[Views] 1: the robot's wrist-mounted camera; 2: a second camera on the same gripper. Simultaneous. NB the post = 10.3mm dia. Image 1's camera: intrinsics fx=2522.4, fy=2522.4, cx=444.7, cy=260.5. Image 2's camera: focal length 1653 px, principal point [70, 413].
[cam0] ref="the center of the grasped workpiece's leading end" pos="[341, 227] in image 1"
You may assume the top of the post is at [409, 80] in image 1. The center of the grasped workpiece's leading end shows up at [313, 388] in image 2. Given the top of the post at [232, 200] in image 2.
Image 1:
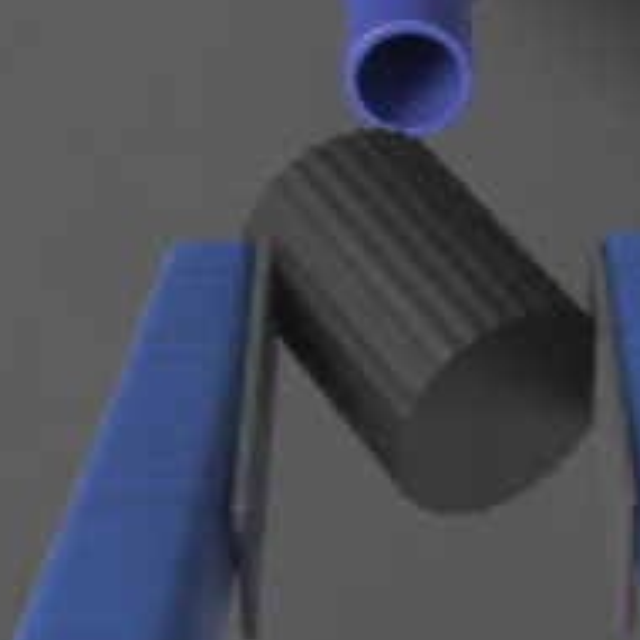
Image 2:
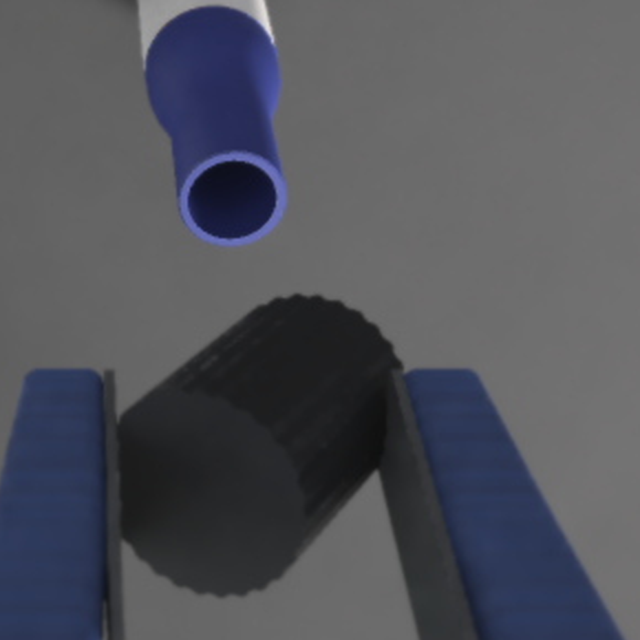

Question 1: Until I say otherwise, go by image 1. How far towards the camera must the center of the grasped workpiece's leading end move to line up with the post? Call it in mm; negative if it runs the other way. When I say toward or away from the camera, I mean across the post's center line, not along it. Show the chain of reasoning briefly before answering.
Image 1: leading end at [341, 227], post at [409, 80]
Image 2: leading end at [313, 388], post at [232, 200]
Let g be the gap along the axis, d the offset away from image 1's camera, and s the offset to the right in image 1
s ≈ -4.8 mm
In image 1 it looks 10.1 mm out along the axis: 0.44 g + 0.9 d + 0.02 s = 10.1
In image 2 it looks 16.3 mm out along the axis: 0.49 g - 0.85 d - 0.21 s = 16.3
Solving: g = 27.5 mm, d = -2.1 mm
Answer: -2.1

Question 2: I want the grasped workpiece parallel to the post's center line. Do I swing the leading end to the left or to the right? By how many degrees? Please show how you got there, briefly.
Leading end at [341, 227]
20 mm back along its center line: [492, 400]
If it were straight, that would be at [335, 385]
The difference has a component of 158.3 px to the right
At about 15.81 px/mm, that's 158.3 / 15.81 = 10.0 mm
Its tail end leans asin(10.0 / 20) = 30° that way, so its leading end points to the left
Answer: Right, 30°

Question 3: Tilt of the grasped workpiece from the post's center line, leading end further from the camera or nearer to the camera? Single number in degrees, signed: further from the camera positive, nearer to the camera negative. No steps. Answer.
-10
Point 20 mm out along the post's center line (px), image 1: [410, 203]
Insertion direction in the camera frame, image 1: [-0.02, -0.51, 0.86]
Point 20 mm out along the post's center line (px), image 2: [250, 315]
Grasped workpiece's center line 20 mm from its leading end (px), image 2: [209, 487]
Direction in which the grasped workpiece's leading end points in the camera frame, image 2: [0.49, -0.37, 0.79]
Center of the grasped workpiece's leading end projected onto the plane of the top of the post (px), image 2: [279, 222]
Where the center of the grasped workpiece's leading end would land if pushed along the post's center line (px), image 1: [348, 54]
